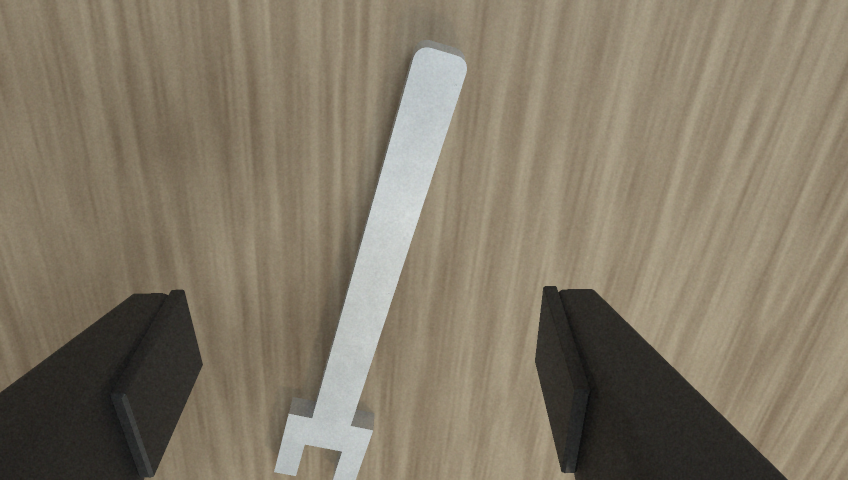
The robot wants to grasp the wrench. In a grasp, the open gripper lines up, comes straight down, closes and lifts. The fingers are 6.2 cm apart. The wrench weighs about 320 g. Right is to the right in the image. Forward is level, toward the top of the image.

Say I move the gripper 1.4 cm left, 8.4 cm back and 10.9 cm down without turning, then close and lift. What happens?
It's held firmly, and lifts cleanly.

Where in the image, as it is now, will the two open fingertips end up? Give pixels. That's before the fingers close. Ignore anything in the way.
(283, 321) and (437, 319)
